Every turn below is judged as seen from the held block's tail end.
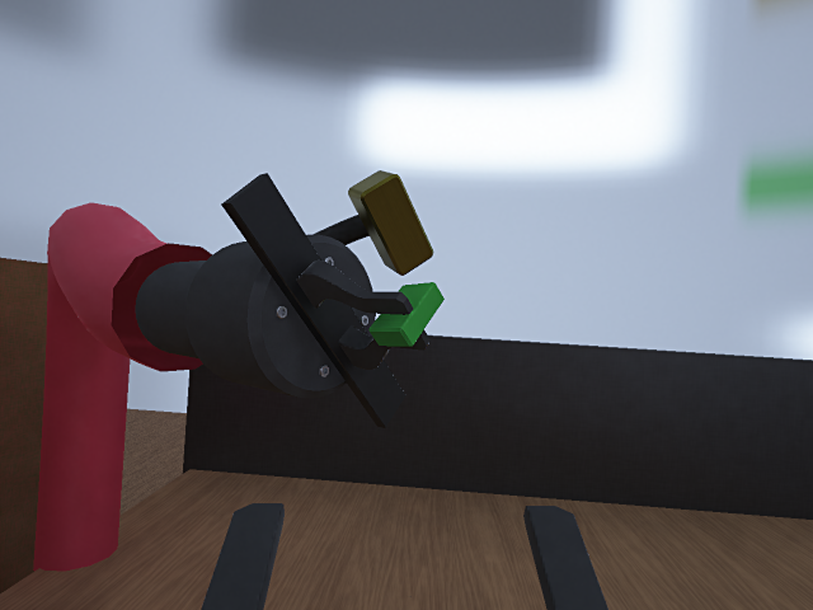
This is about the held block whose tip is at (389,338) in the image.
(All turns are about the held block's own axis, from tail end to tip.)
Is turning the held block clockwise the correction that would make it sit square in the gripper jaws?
No
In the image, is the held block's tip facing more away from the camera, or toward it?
Toward
